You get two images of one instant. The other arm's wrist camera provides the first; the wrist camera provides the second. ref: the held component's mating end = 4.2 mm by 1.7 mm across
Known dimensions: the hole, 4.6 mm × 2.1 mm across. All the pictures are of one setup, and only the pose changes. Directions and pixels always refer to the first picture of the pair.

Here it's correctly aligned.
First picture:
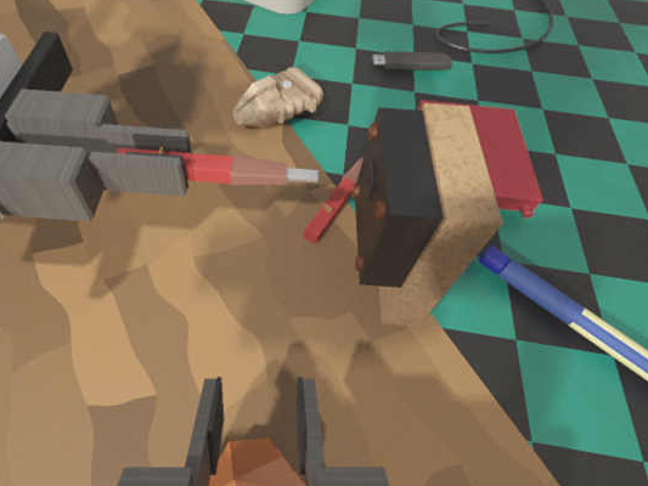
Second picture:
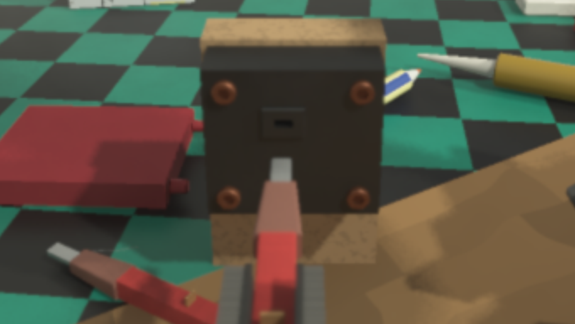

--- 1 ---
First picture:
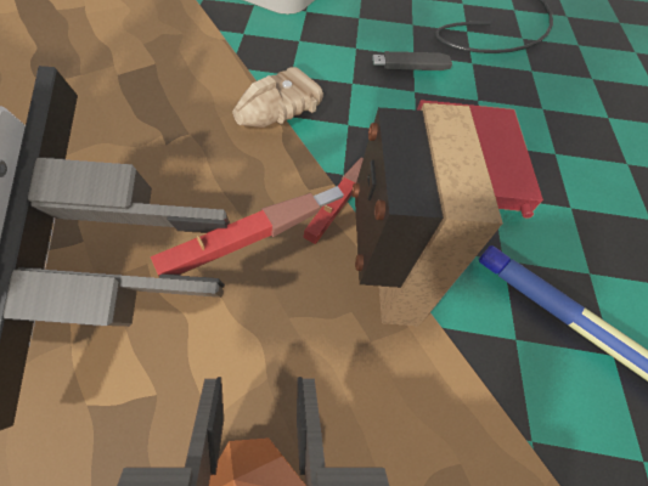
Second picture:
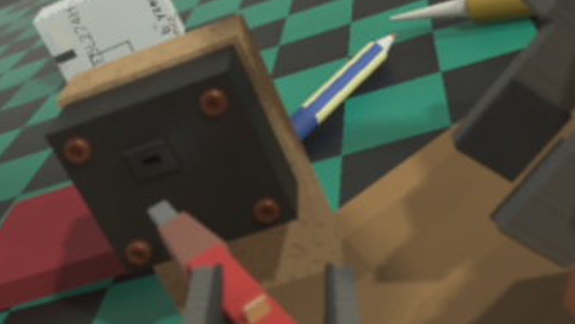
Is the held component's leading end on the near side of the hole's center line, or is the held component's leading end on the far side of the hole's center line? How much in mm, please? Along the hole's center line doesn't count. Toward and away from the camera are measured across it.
far side, 5.1 mm

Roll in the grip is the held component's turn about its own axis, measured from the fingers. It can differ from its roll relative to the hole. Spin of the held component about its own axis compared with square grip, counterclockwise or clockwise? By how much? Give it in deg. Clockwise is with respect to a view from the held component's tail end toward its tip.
counterclockwise, 20°

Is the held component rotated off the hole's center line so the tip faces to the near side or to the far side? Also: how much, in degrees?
far side, 21°

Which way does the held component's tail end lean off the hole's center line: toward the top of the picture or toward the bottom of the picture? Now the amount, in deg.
down, 24°

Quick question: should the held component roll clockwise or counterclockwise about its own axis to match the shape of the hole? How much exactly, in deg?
counterclockwise, 5°
